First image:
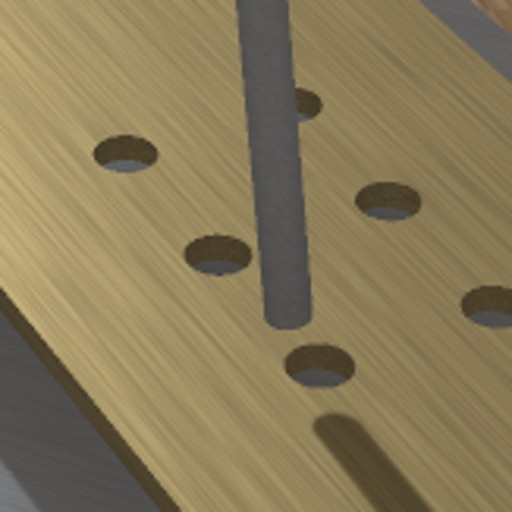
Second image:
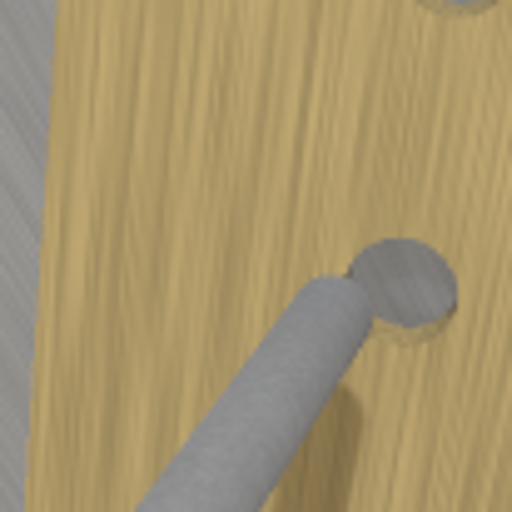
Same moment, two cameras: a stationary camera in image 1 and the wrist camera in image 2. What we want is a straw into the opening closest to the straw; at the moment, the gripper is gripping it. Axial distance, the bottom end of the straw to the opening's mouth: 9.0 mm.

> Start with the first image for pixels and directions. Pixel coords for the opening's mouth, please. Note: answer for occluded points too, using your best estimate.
(319, 365)

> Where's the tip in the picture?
(288, 315)

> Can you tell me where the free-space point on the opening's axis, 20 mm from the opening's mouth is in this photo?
(326, 238)

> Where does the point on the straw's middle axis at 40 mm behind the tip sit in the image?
(265, 40)

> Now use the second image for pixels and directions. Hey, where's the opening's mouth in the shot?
(401, 293)

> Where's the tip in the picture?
(333, 314)

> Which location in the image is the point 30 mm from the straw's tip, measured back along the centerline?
(241, 448)

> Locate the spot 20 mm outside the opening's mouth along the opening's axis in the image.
(371, 393)

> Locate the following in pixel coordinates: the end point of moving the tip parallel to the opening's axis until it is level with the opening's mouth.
(348, 271)

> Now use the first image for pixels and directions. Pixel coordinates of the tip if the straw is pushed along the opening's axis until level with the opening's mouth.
(286, 372)

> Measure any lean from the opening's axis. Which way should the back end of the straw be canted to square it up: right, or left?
It should be canted right.

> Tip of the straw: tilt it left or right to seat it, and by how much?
Left by 6°

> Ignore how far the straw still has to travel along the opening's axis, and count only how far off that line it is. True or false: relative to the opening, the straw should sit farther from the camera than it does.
True

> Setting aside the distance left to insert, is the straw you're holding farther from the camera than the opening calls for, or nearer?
Nearer

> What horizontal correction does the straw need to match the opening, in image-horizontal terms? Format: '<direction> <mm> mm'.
right 4.1 mm

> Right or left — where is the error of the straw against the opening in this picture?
Left

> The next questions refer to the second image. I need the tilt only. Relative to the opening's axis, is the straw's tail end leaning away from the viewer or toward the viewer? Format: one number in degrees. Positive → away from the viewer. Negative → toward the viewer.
-4

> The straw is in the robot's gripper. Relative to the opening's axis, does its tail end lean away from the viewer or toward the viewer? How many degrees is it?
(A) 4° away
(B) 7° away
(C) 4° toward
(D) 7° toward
C
